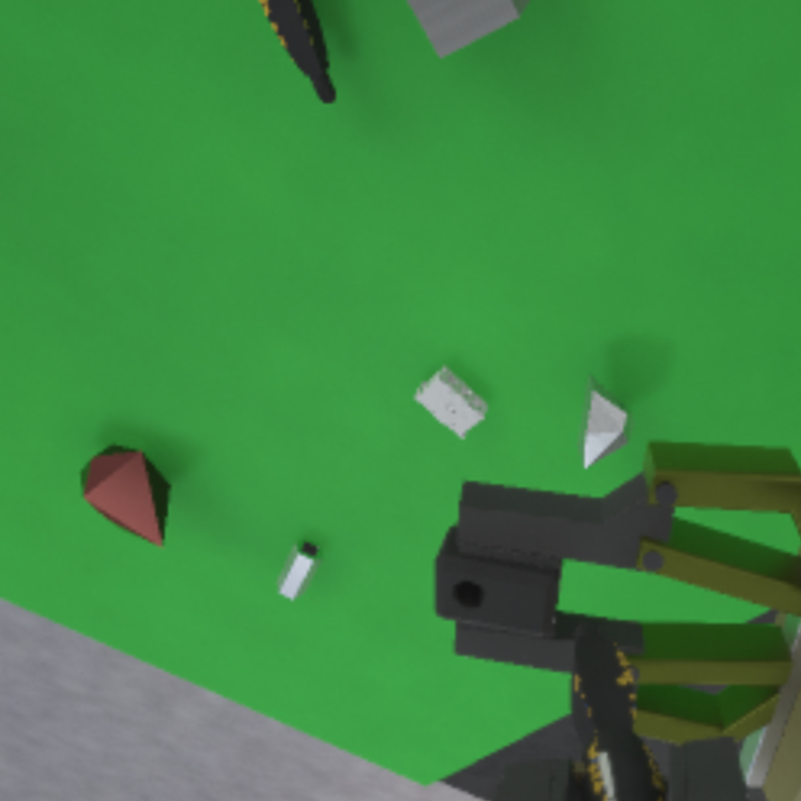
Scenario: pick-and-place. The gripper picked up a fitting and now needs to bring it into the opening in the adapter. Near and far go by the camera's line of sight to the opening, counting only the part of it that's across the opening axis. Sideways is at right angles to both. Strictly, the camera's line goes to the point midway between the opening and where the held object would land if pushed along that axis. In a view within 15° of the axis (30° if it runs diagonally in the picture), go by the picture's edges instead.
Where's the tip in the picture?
[587, 630]
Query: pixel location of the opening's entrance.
[468, 594]
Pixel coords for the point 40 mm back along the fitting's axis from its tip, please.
[616, 760]
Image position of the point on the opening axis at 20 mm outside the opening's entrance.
[450, 647]
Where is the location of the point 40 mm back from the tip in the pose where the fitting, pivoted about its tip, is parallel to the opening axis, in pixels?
[572, 762]
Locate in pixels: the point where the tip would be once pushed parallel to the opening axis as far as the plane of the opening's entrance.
[591, 593]
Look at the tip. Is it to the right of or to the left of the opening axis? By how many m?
right, 0.0235 m
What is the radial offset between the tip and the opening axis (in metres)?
0.0250 m
